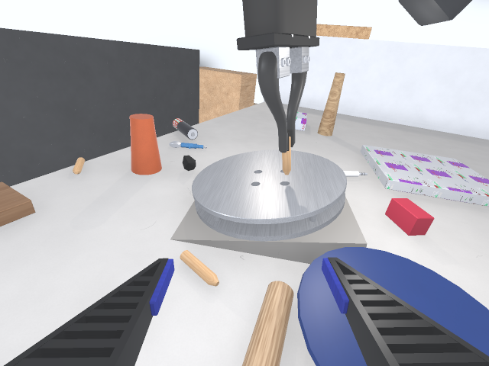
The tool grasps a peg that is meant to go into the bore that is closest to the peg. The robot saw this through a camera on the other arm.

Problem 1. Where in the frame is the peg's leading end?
(286, 174)
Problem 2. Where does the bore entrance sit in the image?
(284, 183)
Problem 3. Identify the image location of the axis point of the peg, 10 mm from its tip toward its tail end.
(286, 163)
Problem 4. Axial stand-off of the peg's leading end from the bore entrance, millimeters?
6.4 mm
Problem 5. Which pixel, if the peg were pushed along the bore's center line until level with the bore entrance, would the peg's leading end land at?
(287, 180)
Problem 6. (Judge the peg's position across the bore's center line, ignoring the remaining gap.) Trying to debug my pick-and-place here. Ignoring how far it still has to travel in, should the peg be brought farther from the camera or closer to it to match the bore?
Closer
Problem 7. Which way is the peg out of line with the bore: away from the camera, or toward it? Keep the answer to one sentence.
It is out of line away from the camera.
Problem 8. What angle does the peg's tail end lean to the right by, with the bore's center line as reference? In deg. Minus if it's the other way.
0
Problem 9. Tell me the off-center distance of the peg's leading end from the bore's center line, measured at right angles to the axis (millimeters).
4.9 mm
